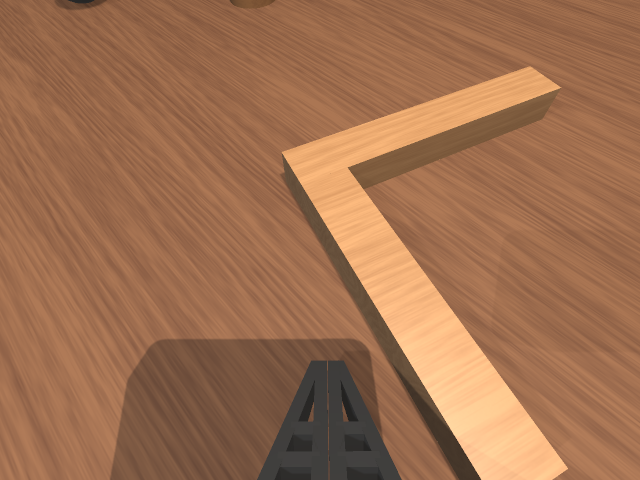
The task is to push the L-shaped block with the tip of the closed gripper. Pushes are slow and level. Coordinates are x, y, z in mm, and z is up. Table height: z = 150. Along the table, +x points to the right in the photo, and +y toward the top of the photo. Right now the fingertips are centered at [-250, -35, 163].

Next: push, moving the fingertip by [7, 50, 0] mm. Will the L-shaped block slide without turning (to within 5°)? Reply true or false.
true
